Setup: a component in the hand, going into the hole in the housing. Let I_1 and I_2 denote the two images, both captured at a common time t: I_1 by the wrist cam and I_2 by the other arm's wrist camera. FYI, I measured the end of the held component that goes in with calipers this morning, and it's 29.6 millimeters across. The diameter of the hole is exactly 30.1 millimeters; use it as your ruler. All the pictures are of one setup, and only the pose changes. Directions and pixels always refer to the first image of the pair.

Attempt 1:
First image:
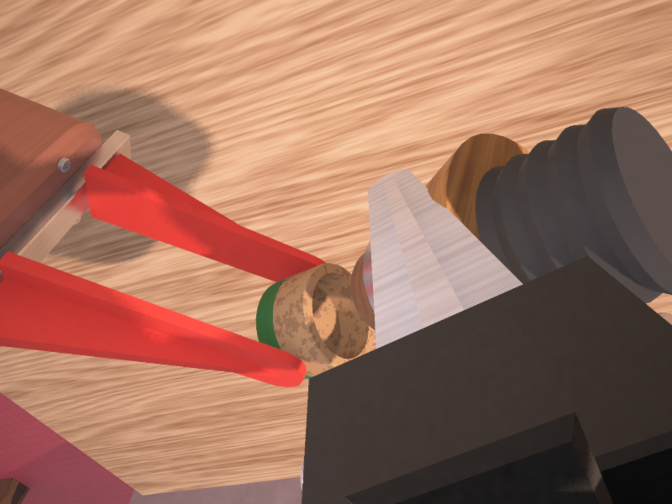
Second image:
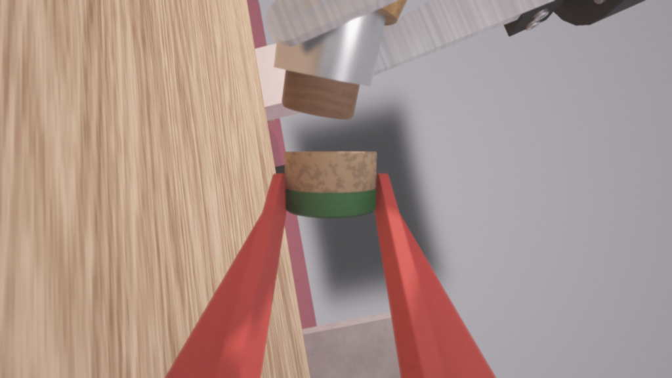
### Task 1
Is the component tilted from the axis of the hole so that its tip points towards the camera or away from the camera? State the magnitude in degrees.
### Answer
17° away
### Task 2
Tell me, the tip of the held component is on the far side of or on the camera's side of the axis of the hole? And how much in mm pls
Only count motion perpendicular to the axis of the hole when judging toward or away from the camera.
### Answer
4.6 mm to the far side

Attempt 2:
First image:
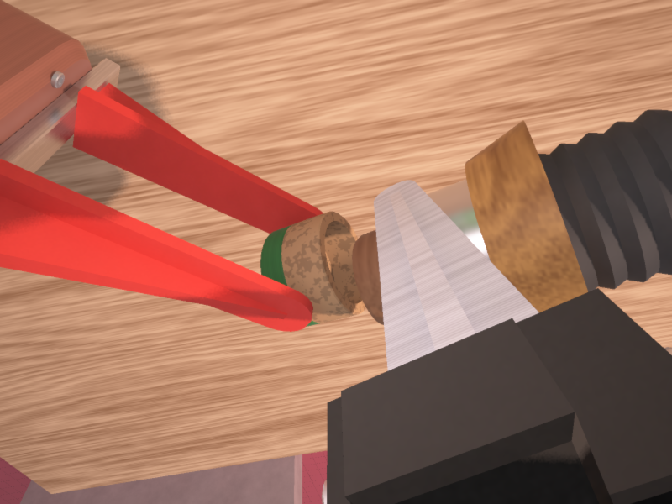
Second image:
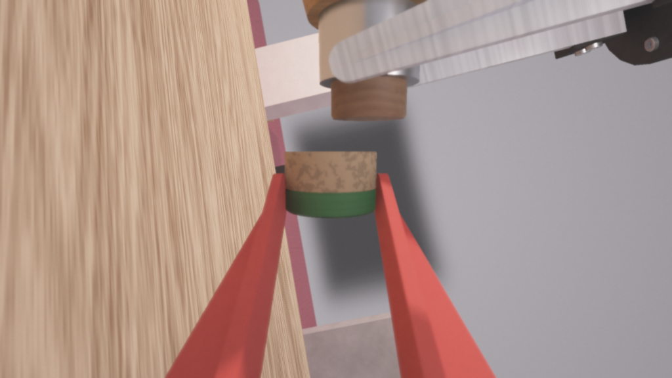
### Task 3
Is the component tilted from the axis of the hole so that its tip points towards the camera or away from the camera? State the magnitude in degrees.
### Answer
1° away
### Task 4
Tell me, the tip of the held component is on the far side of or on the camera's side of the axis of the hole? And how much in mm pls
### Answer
12.6 mm to the camera's side

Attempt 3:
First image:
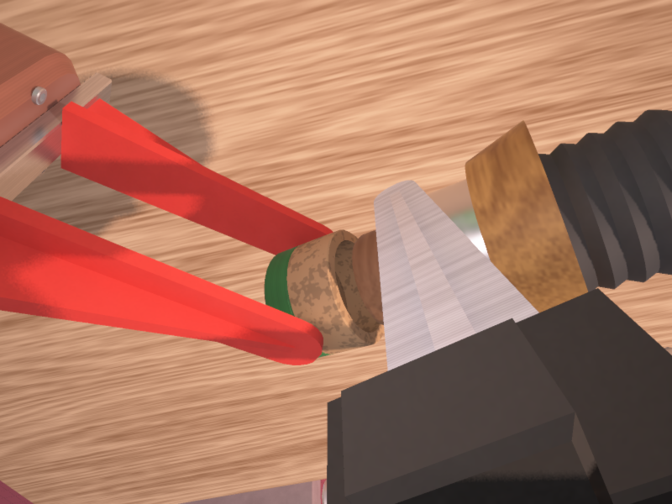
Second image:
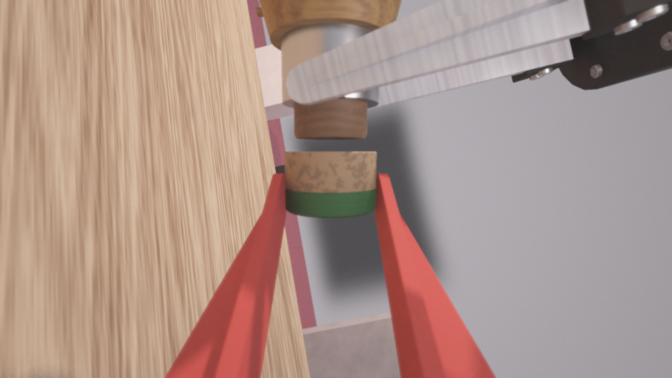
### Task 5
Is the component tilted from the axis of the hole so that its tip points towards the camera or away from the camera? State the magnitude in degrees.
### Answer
0°
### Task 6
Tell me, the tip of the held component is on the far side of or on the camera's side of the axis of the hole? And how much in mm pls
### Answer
0.0 mm

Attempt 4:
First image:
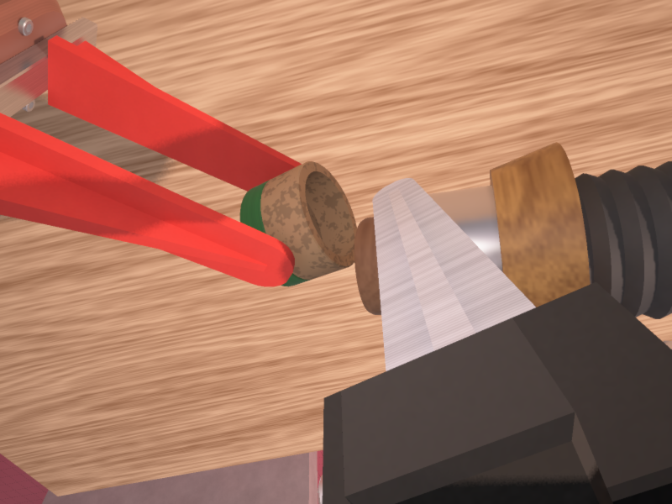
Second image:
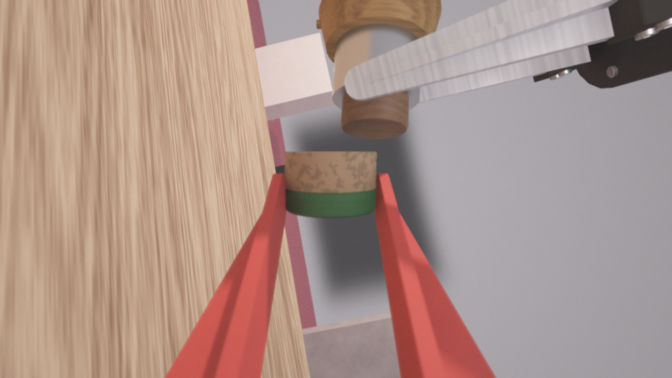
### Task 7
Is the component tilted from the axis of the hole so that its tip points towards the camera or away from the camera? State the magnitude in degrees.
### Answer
6° towards
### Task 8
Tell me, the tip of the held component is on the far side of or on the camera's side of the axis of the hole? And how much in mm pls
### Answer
9.0 mm to the camera's side

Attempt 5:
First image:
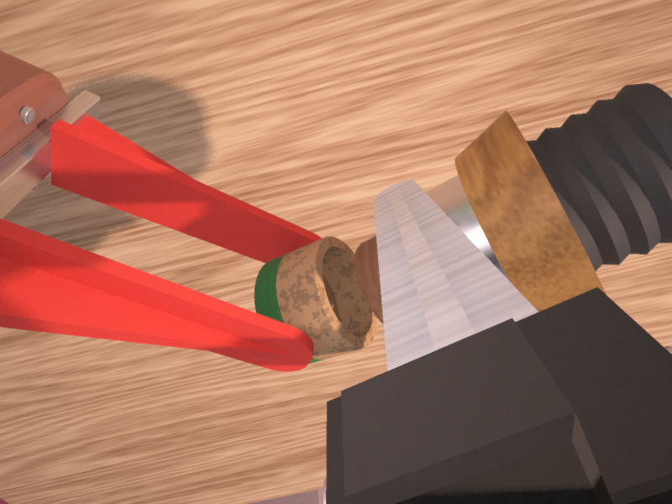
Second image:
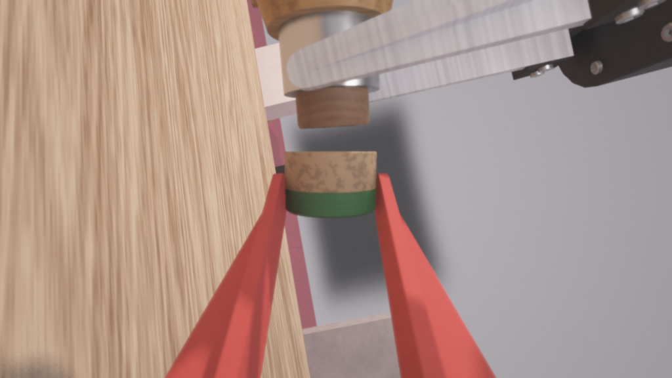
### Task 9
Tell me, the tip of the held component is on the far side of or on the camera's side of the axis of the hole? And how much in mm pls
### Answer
0.3 mm to the far side
